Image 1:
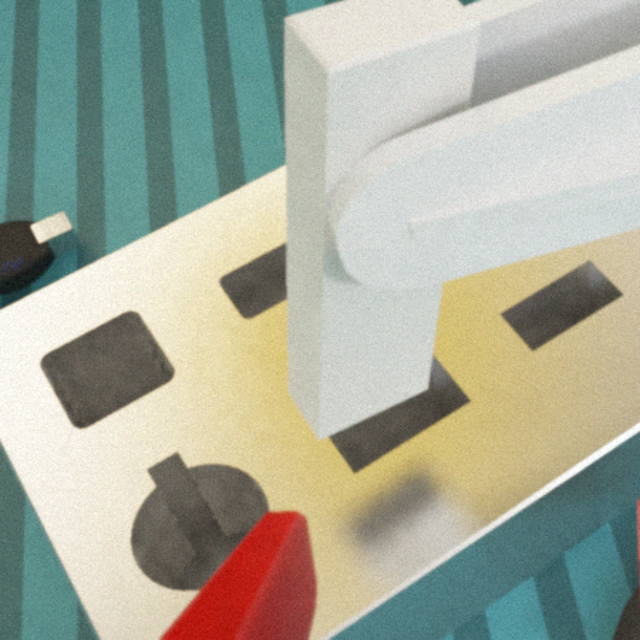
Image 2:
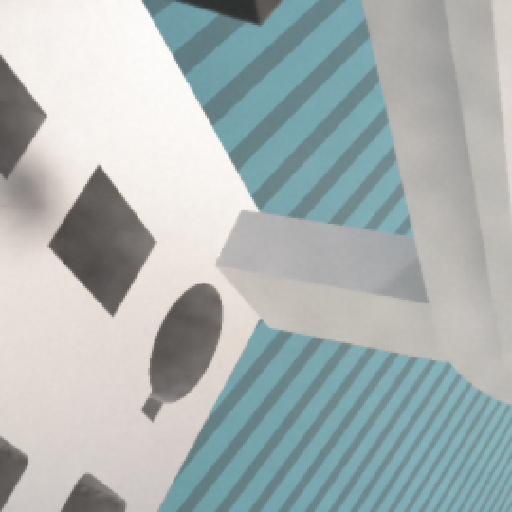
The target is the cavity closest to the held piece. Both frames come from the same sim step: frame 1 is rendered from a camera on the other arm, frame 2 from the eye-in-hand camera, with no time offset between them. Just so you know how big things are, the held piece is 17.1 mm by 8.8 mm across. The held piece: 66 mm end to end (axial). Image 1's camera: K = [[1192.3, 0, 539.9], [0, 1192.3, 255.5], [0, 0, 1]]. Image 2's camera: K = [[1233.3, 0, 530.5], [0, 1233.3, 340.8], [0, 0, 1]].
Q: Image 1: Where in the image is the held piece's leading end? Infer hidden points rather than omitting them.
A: [358, 392]
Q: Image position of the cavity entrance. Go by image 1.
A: [392, 408]
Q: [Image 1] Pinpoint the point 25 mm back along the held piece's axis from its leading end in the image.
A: [366, 280]
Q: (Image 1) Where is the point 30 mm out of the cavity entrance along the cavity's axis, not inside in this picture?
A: [363, 293]
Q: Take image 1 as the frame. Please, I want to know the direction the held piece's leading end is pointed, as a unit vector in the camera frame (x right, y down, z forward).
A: [-0.15, 0.64, 0.75]
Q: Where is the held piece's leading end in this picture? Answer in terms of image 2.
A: [253, 270]
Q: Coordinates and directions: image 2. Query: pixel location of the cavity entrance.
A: [106, 243]
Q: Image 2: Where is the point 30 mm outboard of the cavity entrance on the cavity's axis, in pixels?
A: [301, 312]
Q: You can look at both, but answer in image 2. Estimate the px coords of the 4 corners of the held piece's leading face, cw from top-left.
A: [238, 214], [287, 276], [266, 322], [214, 263]
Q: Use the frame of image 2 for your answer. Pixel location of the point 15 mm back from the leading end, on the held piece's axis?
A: [347, 287]
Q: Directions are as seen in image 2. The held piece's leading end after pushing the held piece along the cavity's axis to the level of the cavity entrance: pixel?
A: [143, 232]
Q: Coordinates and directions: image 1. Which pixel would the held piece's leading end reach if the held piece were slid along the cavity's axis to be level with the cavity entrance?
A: [376, 455]
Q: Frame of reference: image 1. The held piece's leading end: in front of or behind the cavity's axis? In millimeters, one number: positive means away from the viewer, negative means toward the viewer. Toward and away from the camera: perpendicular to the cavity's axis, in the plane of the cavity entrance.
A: -7
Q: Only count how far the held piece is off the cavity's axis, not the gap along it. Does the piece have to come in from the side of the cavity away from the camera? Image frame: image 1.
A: No
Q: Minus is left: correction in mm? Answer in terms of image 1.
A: 4 mm
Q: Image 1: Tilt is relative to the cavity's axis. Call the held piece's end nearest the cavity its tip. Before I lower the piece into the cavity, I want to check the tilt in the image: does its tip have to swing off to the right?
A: Yes
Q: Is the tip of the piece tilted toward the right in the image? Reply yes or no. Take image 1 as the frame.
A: no
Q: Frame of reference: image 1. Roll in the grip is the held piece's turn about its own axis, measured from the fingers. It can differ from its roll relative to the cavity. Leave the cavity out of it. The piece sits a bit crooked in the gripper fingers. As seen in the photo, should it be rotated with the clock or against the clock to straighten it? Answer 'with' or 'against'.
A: with
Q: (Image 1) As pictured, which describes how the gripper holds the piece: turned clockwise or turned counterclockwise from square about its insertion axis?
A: It's held turned counterclockwise from square.
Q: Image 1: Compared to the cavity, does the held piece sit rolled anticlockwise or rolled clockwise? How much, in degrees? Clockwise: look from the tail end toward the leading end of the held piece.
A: Clockwise, 1°
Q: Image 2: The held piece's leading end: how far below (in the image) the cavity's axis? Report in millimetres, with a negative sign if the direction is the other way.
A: -3
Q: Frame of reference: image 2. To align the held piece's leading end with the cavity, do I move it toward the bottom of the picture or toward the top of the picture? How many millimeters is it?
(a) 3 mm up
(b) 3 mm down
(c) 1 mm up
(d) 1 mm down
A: b
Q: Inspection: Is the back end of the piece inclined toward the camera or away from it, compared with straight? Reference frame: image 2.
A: The back end is inclined 8° toward the camera.
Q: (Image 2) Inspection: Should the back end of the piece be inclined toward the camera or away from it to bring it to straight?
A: The back end should be inclined 8° away from the camera.
